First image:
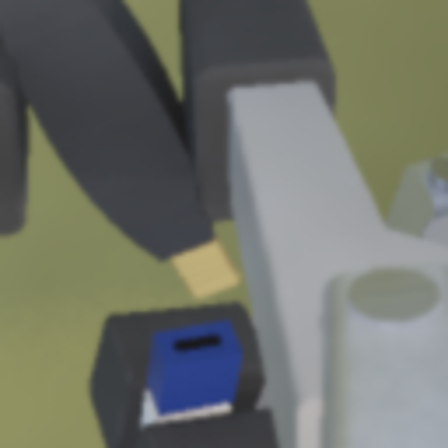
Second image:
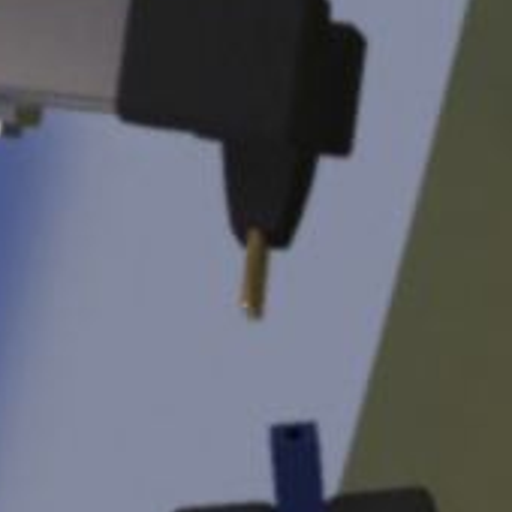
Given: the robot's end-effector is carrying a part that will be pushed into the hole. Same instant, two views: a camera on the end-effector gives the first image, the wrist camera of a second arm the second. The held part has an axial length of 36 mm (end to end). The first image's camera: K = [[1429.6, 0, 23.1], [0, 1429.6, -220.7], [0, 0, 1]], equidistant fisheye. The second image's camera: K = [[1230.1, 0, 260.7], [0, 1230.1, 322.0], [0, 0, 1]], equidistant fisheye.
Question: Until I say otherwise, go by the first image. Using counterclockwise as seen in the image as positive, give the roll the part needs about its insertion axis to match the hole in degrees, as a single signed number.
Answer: 11.6

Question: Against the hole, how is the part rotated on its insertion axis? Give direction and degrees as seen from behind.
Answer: Clockwise 11.6°

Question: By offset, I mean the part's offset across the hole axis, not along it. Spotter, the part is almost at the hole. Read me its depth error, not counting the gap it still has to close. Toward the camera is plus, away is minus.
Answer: +2.4 mm

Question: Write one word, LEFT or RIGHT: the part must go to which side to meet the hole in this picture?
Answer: LEFT

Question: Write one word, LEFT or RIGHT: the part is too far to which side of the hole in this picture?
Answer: RIGHT

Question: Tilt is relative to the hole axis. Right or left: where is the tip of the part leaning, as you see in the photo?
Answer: right

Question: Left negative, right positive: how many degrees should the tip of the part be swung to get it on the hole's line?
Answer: -28.5°
